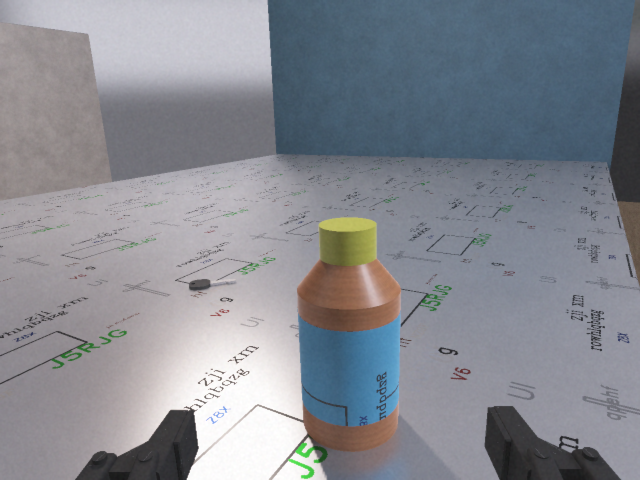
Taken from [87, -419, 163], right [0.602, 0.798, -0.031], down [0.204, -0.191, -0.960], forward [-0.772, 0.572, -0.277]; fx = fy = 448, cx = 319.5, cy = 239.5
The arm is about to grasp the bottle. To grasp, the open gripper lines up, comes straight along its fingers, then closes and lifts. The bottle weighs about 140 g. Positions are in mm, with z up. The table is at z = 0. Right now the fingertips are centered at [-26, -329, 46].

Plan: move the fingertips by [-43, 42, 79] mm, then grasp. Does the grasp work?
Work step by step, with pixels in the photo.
Open fingertips: [228, 198] and [467, 191]
Their height above the table: 125 mm
Way in: clear.
Between the pads: nothing. They close 6 mm to the side of it.
Answer: No.

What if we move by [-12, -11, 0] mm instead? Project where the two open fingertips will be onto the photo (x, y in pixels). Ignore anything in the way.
[158, 424] and [440, 421]
